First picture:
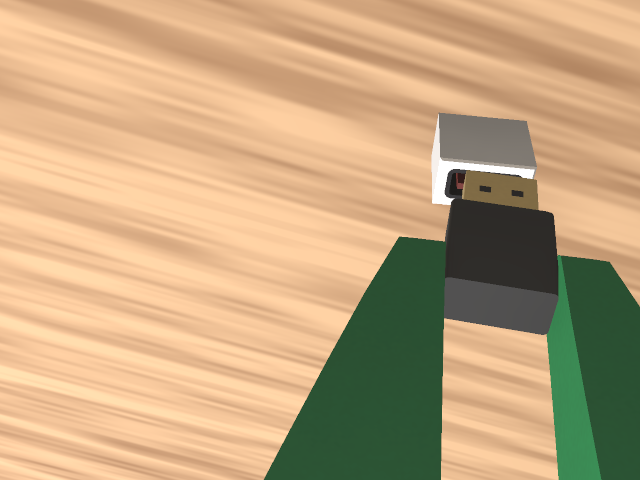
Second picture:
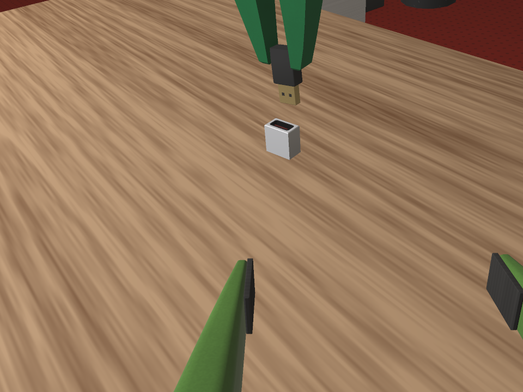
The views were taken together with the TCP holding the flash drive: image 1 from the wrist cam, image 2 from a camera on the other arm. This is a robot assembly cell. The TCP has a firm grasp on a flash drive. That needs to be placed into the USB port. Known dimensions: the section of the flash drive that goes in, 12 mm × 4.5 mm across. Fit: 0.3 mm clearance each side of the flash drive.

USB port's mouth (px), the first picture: (483, 186)
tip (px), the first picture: (499, 185)
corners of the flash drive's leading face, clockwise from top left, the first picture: (466, 169), (537, 178), (531, 201), (462, 191)
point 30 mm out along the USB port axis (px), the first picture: (495, 291)
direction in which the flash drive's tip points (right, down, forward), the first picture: [0.21, -0.57, 0.79]
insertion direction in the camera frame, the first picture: [0.11, -0.62, 0.78]
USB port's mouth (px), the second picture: (281, 125)
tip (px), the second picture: (290, 102)
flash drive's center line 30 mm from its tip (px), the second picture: (284, 51)
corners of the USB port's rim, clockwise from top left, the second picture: (270, 124), (276, 120), (292, 126), (287, 130)
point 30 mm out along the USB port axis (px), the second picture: (278, 77)
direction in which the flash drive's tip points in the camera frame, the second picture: [0.13, 0.85, 0.52]
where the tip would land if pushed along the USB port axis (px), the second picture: (291, 119)
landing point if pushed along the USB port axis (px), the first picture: (494, 151)
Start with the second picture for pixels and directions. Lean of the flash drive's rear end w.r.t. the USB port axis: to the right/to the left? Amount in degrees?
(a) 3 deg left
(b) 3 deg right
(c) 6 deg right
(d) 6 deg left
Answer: a
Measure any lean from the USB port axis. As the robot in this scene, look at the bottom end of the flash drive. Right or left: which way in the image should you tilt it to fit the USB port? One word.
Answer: left
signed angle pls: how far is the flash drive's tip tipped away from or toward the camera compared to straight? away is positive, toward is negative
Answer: -5°
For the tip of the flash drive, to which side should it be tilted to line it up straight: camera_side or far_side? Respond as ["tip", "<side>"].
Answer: ["tip", "far_side"]
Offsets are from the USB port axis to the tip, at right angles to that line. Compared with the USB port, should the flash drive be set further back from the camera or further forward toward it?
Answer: Further forward
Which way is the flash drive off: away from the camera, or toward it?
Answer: away
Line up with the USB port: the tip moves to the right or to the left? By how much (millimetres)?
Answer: left, 5.7 mm
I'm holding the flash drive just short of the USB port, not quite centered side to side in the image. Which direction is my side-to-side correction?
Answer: Leftward.
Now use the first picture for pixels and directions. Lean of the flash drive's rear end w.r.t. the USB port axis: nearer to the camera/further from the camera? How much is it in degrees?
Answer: nearer, 4 deg
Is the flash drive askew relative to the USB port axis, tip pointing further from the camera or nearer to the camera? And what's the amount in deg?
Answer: further, 4 deg
